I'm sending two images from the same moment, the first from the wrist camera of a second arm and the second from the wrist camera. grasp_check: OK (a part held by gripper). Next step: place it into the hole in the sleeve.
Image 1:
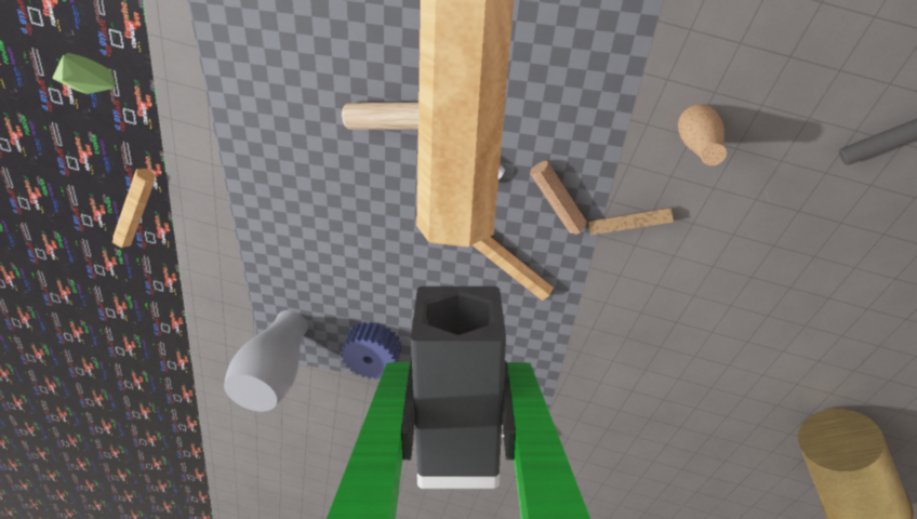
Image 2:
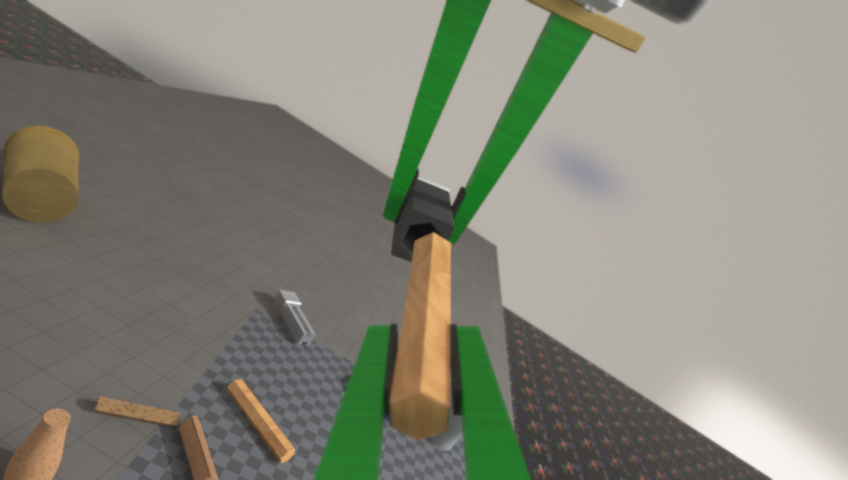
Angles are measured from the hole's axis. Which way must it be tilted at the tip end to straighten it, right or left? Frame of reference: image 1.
right
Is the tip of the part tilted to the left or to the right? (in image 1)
The tip is tilted to the left.
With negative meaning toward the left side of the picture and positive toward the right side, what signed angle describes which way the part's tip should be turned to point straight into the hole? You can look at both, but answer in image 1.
+3°
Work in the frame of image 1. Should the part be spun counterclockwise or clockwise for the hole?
Clockwise
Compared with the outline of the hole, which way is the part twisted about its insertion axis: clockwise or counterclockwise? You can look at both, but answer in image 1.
It's twisted counterclockwise.
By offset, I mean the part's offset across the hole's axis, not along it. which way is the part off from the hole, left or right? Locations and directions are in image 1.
left
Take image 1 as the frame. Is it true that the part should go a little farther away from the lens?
Yes
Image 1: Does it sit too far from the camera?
No.
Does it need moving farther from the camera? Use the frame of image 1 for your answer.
Yes.
